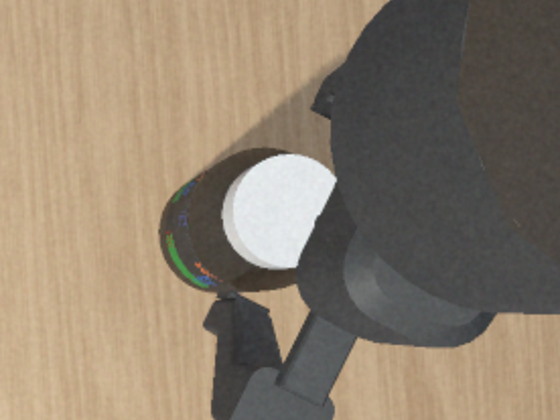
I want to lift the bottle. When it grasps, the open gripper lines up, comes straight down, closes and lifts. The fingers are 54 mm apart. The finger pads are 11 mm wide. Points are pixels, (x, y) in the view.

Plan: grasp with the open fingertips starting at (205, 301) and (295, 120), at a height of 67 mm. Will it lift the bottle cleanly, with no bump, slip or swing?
Yes
